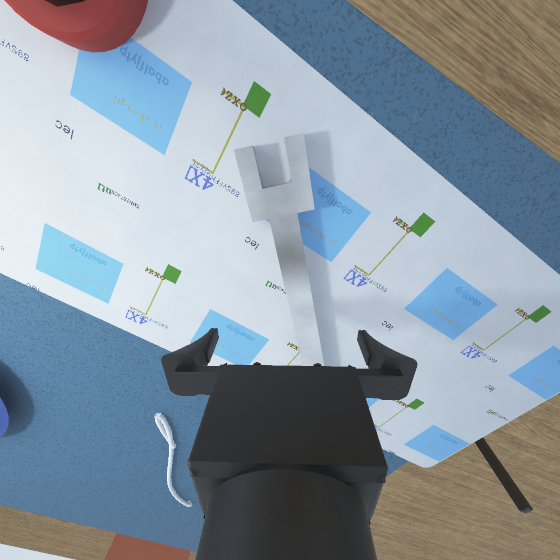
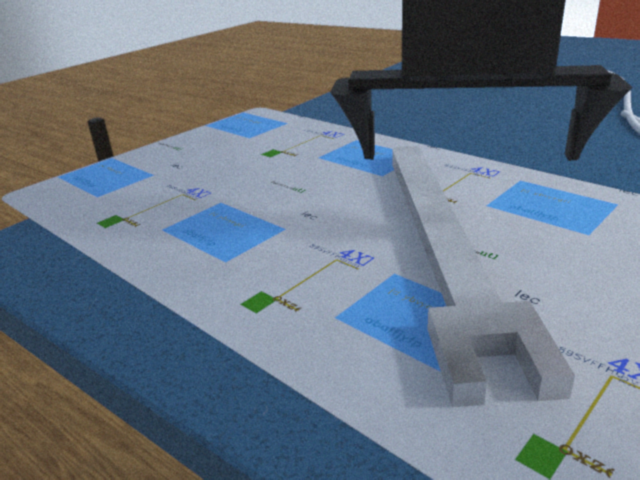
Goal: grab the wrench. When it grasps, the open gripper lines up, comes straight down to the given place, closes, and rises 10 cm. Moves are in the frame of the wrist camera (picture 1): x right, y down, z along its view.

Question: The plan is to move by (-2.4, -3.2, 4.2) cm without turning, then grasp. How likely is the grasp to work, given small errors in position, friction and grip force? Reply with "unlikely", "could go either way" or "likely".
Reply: likely

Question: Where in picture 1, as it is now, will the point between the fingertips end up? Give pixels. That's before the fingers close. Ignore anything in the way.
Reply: (259, 289)

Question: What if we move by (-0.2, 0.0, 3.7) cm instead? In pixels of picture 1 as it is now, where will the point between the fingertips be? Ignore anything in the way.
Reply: (283, 324)

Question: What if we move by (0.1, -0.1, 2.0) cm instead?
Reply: (288, 327)
